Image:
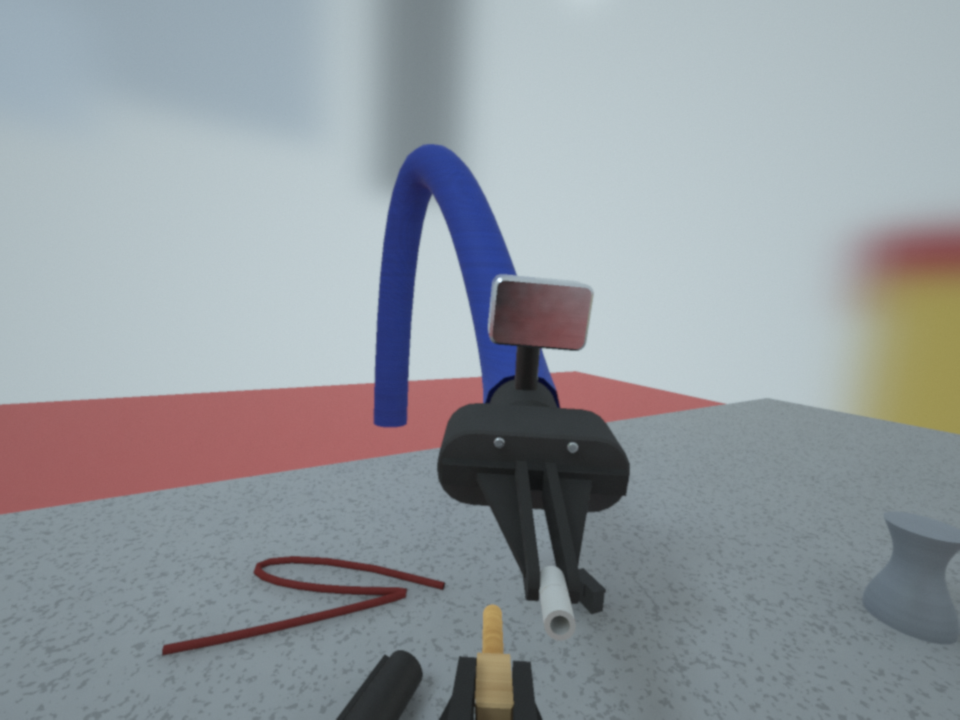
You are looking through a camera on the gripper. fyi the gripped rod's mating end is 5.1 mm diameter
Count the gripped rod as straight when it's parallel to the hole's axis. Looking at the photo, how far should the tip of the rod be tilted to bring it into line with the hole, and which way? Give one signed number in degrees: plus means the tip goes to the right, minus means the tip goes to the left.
2°

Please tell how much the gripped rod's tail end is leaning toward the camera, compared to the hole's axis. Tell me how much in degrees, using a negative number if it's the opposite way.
0

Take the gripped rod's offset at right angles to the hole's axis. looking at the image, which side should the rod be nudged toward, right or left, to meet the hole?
right

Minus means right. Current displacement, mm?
17.9 mm

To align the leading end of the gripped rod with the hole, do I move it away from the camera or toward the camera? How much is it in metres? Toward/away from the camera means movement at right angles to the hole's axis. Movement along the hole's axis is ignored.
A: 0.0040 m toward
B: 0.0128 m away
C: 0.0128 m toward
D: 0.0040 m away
D

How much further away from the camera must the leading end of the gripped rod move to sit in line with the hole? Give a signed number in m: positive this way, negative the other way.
0.0040
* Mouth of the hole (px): (559, 625)
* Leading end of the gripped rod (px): (492, 613)
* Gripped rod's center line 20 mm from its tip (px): (493, 669)
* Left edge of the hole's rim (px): (550, 625)
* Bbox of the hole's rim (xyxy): [550, 615, 569, 634]
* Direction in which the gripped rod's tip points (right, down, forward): [0.02, -0.04, 1.00]

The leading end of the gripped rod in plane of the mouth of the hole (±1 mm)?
Yes
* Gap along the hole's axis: 0.0002 m
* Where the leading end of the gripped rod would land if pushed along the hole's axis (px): (492, 613)
